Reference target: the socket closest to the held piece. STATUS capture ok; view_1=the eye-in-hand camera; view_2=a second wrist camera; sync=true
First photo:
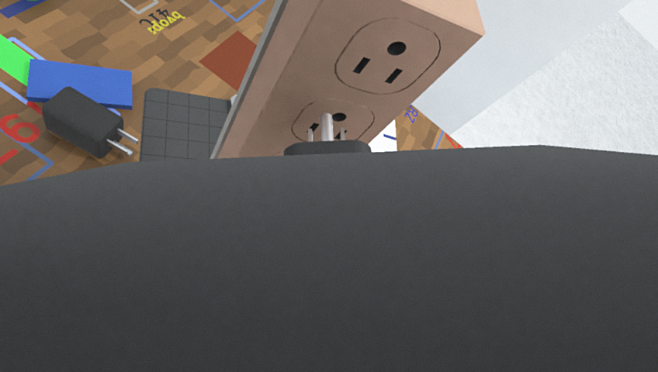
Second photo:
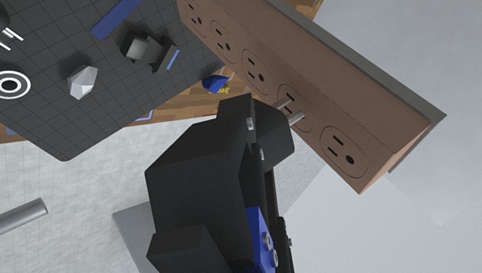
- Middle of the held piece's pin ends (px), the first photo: (326, 124)
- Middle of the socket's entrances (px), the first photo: (332, 125)
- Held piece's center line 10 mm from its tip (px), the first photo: (327, 146)
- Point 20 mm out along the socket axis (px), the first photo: (334, 168)
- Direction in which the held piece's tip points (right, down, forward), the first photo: [-0.05, -0.90, 0.43]
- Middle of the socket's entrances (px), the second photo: (294, 108)
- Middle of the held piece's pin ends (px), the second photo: (295, 110)
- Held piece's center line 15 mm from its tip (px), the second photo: (276, 122)
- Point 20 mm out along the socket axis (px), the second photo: (270, 124)
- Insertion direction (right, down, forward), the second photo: [0.80, -0.51, 0.32]
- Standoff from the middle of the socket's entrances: 3 mm
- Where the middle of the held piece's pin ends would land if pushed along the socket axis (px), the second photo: (299, 107)
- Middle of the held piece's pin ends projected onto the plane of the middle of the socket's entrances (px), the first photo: (325, 117)
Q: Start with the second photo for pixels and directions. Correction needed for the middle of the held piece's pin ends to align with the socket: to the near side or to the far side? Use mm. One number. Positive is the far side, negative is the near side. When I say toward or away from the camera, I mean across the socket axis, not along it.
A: 6
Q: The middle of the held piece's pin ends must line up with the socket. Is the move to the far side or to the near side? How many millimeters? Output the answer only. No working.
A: 6 mm to the far side
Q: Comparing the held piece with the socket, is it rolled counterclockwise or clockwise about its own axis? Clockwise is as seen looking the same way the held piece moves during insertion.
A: Counterclockwise
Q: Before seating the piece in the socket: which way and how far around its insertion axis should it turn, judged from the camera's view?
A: clockwise 26°
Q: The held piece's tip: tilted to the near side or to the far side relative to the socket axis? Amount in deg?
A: 0°
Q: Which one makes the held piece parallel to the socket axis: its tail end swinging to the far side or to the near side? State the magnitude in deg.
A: 0°
